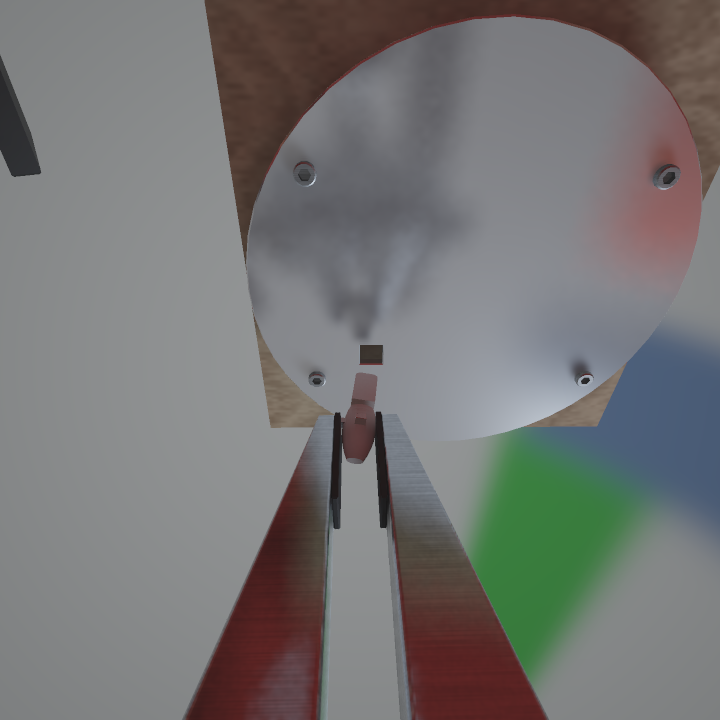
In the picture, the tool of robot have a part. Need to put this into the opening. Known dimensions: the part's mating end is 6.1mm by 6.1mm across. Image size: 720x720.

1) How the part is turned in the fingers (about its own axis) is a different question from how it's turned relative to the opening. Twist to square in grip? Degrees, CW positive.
-7°
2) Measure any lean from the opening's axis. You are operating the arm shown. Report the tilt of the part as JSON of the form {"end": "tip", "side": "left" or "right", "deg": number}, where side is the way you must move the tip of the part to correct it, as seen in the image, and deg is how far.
{"end": "tip", "side": "left", "deg": 7}
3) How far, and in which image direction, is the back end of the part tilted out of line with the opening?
7° to the left
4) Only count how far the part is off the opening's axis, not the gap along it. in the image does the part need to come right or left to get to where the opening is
right
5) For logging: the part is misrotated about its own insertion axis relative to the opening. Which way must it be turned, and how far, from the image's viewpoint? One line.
counterclockwise 6 degrees
